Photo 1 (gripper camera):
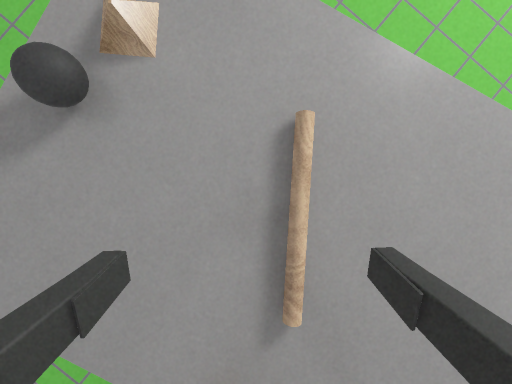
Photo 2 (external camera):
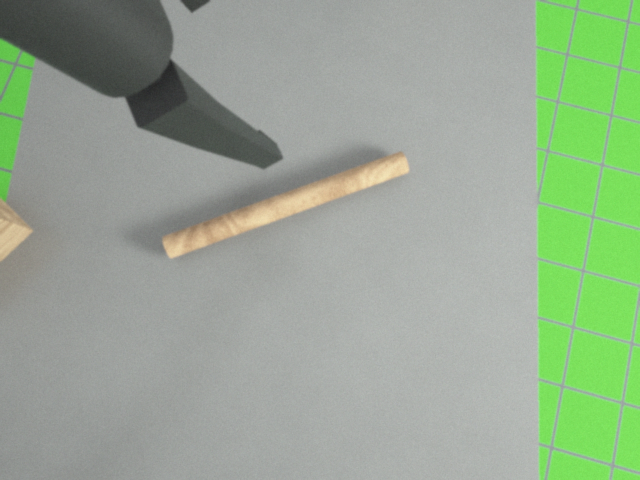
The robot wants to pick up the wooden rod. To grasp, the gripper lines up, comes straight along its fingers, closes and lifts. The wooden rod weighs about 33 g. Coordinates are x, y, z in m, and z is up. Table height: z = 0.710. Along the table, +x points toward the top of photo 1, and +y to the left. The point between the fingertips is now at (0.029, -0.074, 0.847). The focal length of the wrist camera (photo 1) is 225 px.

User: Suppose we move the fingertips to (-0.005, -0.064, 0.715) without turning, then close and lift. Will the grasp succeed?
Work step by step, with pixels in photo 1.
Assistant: Open fingertips: (190, 256) and (289, 255)
Their height above the table: 0.005 m
Way in: a finger hits the wooden rod at (297, 270).
Answer: No
